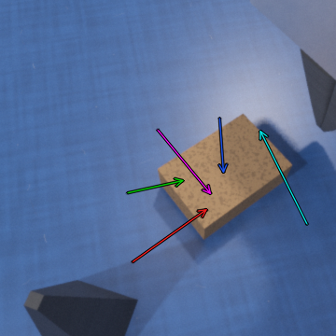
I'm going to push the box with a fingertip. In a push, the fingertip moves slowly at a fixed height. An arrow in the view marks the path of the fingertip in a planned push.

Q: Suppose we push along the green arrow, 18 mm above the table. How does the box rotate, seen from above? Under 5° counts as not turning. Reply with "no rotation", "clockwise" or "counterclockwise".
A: no rotation
